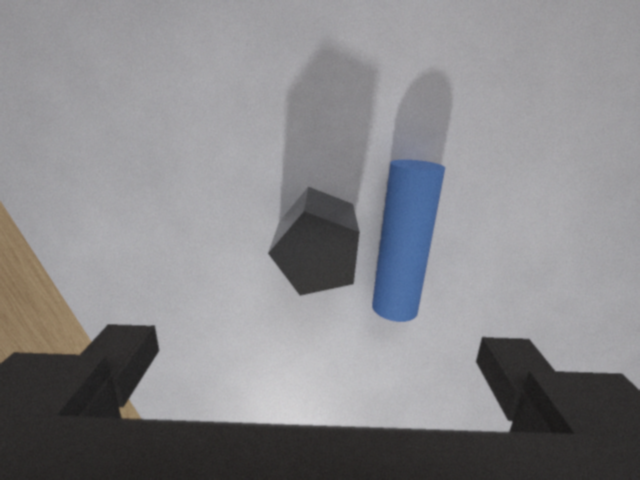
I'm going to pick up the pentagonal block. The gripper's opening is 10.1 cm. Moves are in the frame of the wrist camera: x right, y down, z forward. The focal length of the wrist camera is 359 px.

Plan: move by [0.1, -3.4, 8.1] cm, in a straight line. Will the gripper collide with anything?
Yes.

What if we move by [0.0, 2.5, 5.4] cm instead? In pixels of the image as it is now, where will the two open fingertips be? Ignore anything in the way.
[210, 360] and [427, 368]

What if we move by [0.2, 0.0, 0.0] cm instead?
[165, 337] and [486, 348]

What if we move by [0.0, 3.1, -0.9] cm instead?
[144, 451] and [490, 464]

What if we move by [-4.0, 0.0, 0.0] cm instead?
[30, 337] and [350, 348]

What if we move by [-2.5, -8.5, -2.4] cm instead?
[16, 24] and [421, 37]

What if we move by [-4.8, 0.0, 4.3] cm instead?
[91, 310] and [322, 318]
